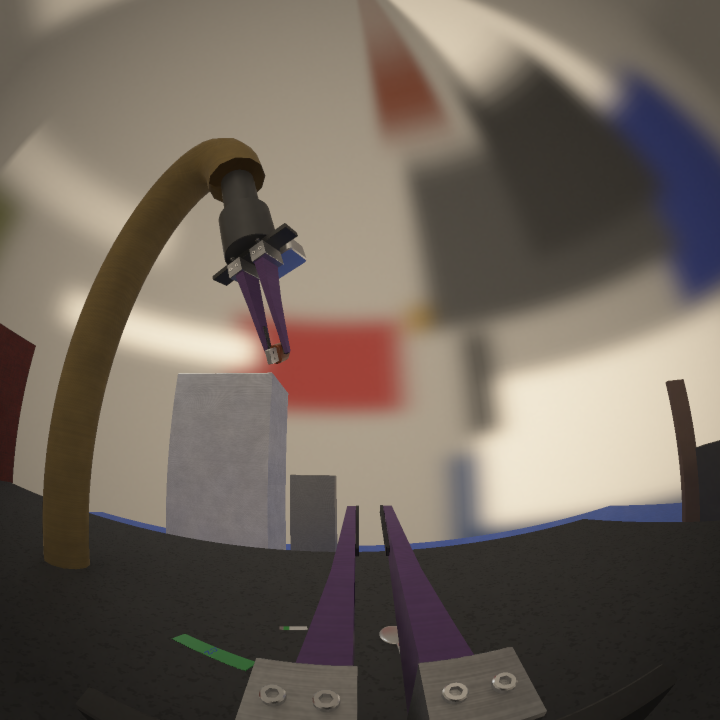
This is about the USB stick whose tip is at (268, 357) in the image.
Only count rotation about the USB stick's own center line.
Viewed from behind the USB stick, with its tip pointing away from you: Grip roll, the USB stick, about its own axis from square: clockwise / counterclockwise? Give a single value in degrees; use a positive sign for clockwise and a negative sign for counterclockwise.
-17.3

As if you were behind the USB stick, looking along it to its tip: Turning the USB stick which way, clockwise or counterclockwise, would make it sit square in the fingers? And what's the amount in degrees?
17.3° clockwise
